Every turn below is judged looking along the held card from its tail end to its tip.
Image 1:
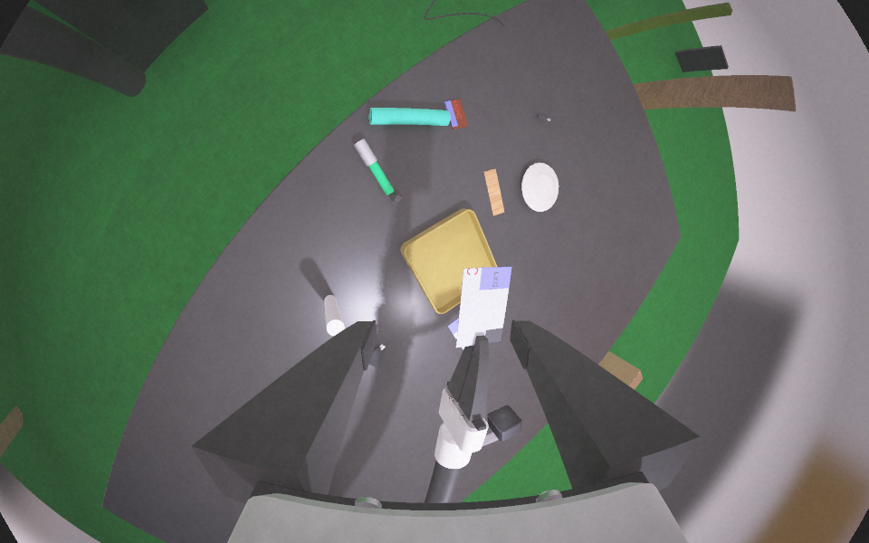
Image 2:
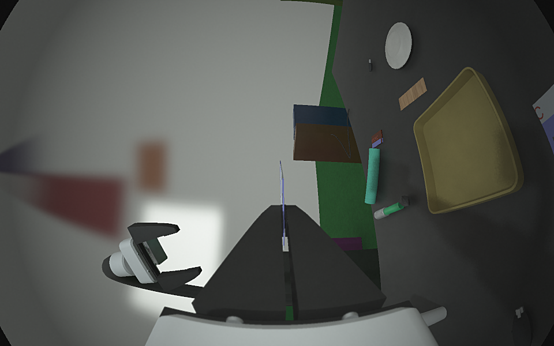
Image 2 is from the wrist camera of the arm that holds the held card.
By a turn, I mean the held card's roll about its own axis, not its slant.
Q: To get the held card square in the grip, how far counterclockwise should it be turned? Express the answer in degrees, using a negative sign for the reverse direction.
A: -1
